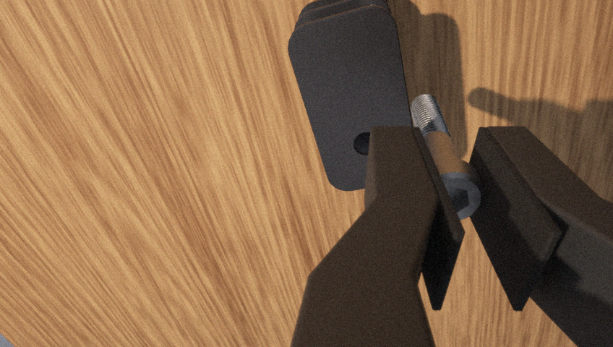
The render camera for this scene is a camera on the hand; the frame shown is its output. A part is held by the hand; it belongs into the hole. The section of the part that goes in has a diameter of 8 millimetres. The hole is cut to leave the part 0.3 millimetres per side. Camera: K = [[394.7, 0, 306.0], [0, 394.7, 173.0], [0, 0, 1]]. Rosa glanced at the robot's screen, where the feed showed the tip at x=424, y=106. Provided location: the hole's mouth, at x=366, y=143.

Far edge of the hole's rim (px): x=369, y=155
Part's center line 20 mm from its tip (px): x=433, y=138
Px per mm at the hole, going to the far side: 2.7
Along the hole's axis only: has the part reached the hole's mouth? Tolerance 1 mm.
Yes
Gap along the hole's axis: 0.3 mm
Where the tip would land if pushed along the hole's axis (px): x=423, y=105
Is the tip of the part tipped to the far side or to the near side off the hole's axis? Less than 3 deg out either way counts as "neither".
neither
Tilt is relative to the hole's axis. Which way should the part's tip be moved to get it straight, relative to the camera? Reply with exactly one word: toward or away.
toward
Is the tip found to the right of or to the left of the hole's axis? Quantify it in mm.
18.9 mm right
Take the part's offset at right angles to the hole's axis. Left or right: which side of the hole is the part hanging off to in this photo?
right
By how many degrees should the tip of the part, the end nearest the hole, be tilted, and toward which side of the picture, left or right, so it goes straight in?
2° to the left
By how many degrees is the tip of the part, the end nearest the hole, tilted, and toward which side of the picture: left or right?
2° to the right
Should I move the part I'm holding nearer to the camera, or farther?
I should move it farther.
